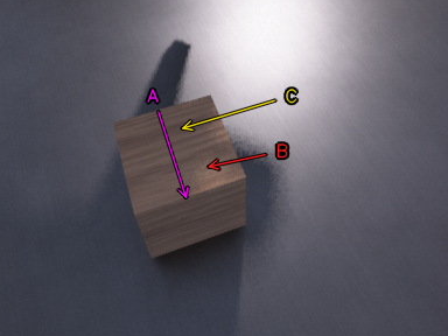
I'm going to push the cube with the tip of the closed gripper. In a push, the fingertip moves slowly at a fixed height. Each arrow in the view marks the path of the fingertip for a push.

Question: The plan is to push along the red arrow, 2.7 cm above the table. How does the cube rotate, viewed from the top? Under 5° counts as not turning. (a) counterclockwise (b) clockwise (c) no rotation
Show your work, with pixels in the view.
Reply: The push goes from (265, 154) to (209, 166).
In the view, it goes mostly left.
The center of mass is at (181, 175).
The push's line passes through the center of mass.
Pushing left, through the center of mass, slides it with almost no turn.
Answer: c
